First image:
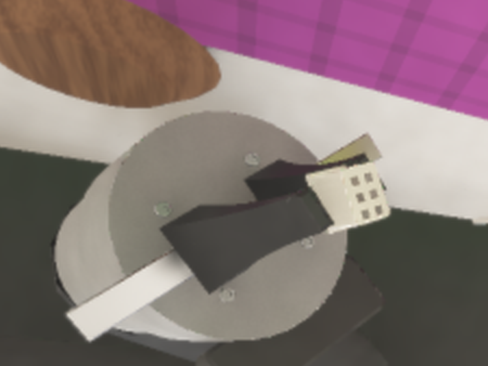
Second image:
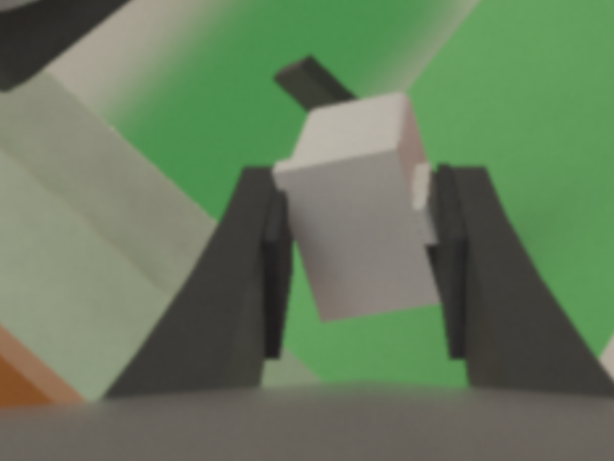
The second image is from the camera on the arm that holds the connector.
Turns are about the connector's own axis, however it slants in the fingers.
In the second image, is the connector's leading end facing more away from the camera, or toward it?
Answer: away
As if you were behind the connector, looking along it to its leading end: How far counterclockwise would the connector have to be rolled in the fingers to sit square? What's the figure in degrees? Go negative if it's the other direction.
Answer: -15
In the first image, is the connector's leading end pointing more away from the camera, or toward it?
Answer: toward
